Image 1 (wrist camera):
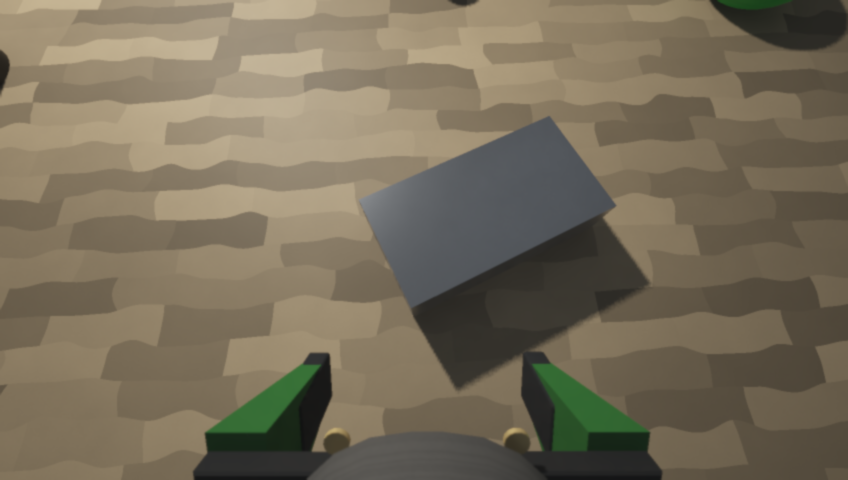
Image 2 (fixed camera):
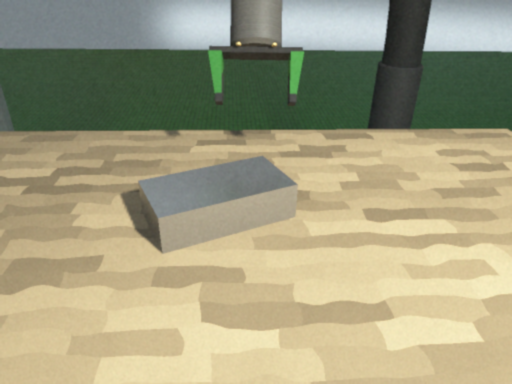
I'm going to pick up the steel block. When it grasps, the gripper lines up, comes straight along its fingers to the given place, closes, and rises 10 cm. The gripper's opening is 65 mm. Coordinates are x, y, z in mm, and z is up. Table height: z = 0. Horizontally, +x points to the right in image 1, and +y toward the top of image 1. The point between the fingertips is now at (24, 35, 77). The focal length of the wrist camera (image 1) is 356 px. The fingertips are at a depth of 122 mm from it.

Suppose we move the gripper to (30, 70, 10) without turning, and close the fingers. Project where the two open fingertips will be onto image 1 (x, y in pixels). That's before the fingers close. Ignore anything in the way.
(377, 305) and (494, 304)

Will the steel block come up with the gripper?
No

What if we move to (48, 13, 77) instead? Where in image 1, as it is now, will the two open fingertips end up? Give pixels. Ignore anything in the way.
(399, 447) and (601, 447)

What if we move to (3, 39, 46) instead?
(301, 363) and (453, 363)

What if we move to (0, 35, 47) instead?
(292, 373) and (446, 372)

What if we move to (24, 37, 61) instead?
(342, 367) and (510, 367)

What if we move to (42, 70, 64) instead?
(390, 282) and (550, 281)

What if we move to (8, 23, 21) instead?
(323, 399) and (459, 399)

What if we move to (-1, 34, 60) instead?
(277, 377) and (445, 377)
